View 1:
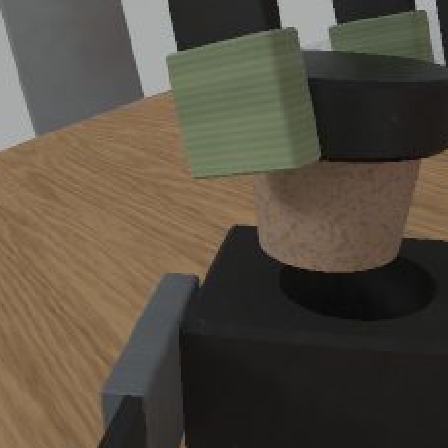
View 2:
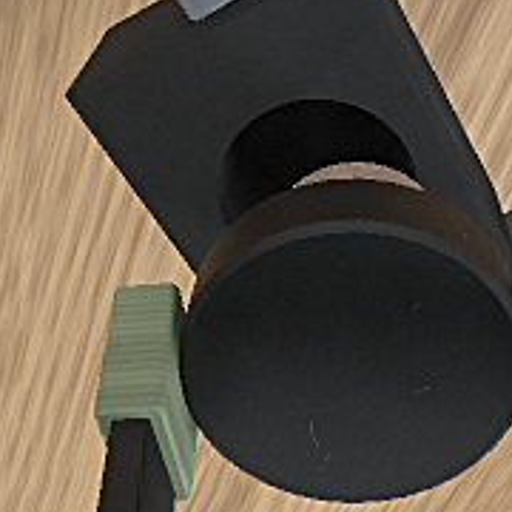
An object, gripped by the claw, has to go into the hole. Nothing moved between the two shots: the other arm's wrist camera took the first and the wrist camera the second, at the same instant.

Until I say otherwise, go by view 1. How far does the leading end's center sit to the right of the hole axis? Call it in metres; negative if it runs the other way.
-0.0059

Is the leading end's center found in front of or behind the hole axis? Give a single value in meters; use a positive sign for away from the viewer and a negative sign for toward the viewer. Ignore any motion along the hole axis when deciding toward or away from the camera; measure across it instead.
-0.0034

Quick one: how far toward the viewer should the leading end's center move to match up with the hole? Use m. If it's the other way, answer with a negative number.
-0.0034

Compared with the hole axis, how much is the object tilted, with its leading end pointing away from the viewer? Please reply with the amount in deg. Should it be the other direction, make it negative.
-3

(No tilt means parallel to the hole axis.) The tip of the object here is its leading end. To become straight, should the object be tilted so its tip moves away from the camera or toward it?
It should be tilted so its tip moves away from the camera.
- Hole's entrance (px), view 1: [358, 280]
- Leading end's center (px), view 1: [329, 243]
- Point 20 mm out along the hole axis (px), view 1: [365, 184]
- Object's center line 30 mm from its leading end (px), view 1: [339, 82]
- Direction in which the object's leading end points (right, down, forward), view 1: [-0.06, 0.95, 0.32]
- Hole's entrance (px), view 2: [318, 193]
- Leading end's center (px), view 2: [357, 241]
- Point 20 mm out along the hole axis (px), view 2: [317, 257]
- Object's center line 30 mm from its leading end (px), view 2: [354, 362]
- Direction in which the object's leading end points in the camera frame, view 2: [-0.02, -0.51, 0.86]
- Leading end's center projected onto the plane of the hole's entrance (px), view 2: [356, 213]
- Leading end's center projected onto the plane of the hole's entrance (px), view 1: [327, 286]
